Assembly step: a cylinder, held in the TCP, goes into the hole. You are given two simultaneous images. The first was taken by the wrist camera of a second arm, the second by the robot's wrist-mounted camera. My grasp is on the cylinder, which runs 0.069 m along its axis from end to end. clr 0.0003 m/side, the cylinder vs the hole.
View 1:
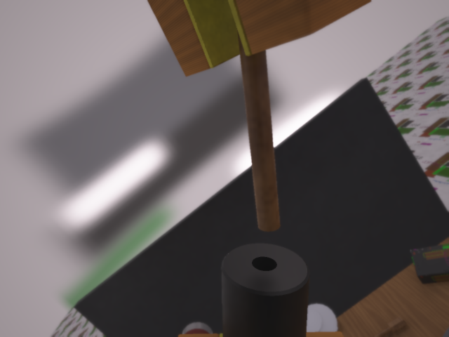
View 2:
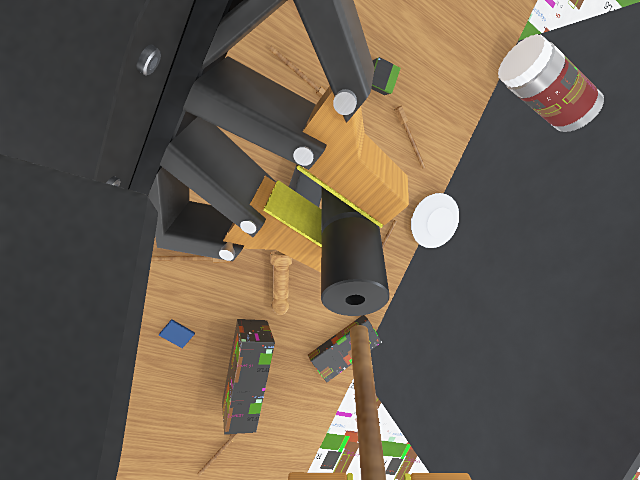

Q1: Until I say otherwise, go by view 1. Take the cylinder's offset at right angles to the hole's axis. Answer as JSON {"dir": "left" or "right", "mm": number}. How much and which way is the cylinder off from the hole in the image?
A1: {"dir": "right", "mm": 0.8}
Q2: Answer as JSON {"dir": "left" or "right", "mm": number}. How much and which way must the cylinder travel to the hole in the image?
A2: {"dir": "left", "mm": 0.8}
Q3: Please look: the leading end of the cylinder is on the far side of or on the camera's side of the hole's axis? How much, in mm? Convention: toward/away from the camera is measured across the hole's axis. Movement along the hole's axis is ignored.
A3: far side, 1.5 mm
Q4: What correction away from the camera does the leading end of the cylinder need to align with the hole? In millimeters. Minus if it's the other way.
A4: -1.5
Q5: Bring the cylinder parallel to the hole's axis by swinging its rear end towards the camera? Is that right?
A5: no
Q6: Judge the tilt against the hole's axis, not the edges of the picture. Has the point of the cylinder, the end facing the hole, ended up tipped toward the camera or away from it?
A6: Away from it
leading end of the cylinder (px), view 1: (269, 225)
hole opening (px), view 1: (264, 263)
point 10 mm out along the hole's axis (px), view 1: (265, 213)
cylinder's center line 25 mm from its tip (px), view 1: (256, 88)
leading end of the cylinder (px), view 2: (358, 330)
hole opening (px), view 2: (355, 300)
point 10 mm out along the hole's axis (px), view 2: (357, 339)
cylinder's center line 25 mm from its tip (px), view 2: (371, 454)
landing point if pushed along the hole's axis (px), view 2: (356, 303)
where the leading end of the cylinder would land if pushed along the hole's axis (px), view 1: (268, 259)
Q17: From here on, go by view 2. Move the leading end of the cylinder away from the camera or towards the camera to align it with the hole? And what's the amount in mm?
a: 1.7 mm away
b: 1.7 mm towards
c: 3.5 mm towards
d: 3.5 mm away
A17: b
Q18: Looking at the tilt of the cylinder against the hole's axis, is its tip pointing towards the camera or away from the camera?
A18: away
